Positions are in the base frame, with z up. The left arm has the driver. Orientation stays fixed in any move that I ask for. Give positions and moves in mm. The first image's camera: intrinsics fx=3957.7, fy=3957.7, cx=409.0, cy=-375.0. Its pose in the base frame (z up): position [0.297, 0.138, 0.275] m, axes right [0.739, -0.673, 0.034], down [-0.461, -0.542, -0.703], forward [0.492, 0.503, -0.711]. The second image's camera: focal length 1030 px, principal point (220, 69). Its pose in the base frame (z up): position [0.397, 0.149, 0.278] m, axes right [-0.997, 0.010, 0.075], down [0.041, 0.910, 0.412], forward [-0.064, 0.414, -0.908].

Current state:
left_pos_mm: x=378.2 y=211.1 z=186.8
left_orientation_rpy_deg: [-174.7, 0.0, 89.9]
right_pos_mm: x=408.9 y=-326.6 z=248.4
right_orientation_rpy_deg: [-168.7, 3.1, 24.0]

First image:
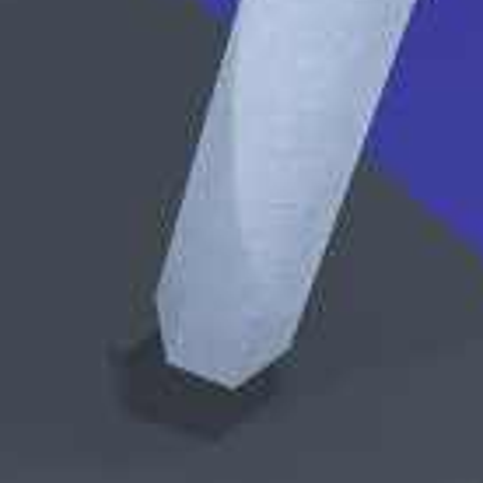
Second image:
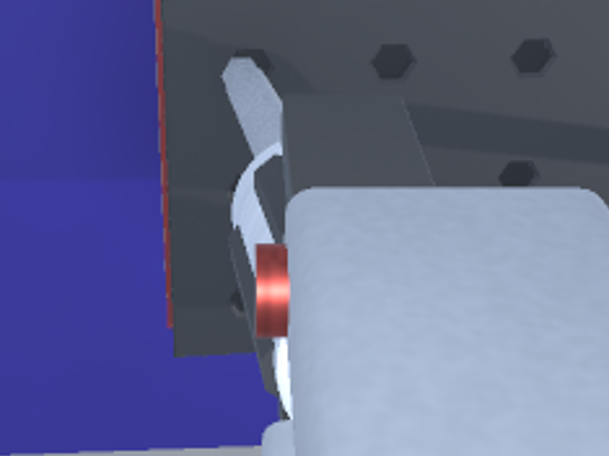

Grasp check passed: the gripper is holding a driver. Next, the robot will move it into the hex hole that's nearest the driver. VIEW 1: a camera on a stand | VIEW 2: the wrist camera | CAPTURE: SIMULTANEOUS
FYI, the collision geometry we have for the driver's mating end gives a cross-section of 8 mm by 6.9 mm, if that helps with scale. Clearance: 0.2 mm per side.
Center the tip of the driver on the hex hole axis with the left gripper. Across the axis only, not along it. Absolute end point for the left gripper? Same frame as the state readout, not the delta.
x=376.3 y=211.1 z=186.8
